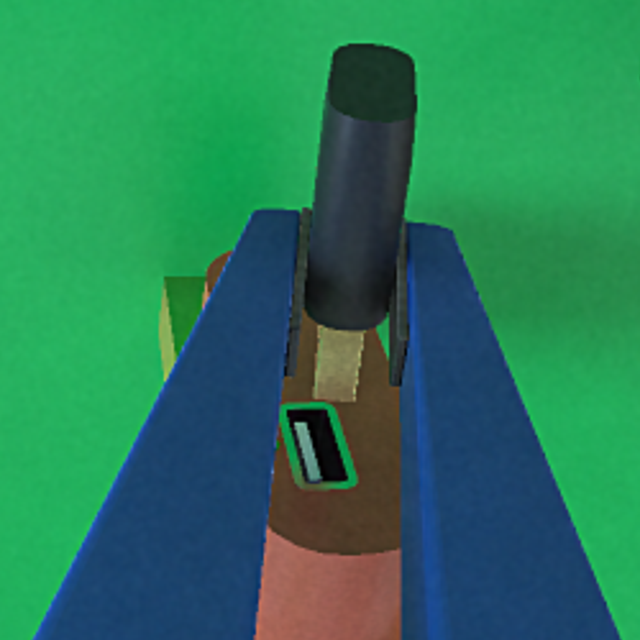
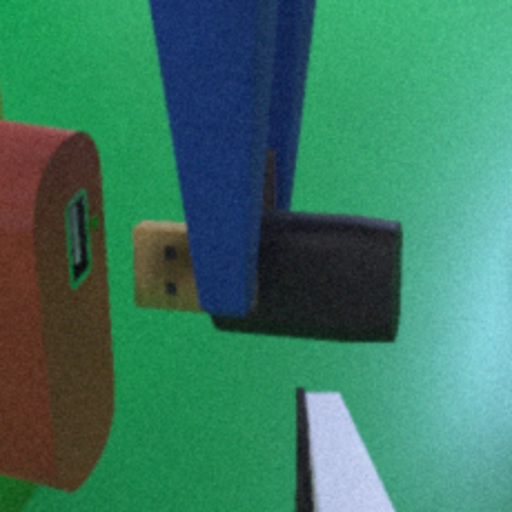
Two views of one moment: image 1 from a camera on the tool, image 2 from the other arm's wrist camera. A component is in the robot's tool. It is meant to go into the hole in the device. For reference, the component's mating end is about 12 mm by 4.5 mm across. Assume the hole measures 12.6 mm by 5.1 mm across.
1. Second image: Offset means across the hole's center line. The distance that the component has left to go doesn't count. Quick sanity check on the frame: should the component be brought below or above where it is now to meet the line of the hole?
Above
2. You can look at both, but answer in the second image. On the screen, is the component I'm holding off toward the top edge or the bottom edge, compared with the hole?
bottom
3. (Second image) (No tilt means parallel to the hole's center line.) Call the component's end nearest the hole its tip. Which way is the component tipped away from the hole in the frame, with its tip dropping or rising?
dropping
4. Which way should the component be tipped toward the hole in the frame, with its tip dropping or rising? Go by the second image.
rising
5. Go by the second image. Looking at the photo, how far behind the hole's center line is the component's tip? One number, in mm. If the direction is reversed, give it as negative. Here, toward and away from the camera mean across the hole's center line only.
0
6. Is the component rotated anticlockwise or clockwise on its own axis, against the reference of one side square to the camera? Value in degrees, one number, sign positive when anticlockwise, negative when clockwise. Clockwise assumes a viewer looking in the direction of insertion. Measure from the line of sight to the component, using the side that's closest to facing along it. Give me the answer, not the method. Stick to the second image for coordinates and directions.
17.3
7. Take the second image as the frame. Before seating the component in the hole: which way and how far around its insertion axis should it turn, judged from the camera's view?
counterclockwise 13.8°
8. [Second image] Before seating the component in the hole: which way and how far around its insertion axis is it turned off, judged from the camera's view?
clockwise 13.8°
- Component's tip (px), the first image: [335, 364]
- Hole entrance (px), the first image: [316, 444]
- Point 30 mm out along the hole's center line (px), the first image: [354, 221]
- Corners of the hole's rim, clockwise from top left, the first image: [285, 409], [326, 407], [349, 481], [304, 484]
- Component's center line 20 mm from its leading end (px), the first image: [354, 221]
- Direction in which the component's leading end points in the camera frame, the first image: [-0.12, 0.86, 0.49]
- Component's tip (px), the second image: [138, 263]
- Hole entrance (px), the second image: [78, 239]
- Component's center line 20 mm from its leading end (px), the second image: [273, 273]
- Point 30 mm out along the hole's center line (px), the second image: [272, 274]
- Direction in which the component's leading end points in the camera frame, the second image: [-0.94, -0.06, 0.33]
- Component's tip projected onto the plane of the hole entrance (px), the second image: [75, 251]
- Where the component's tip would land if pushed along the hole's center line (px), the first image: [323, 434]
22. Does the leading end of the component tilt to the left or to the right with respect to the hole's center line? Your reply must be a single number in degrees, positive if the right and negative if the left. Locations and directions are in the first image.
1.9
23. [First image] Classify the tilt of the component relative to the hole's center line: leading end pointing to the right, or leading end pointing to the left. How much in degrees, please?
1.9° right
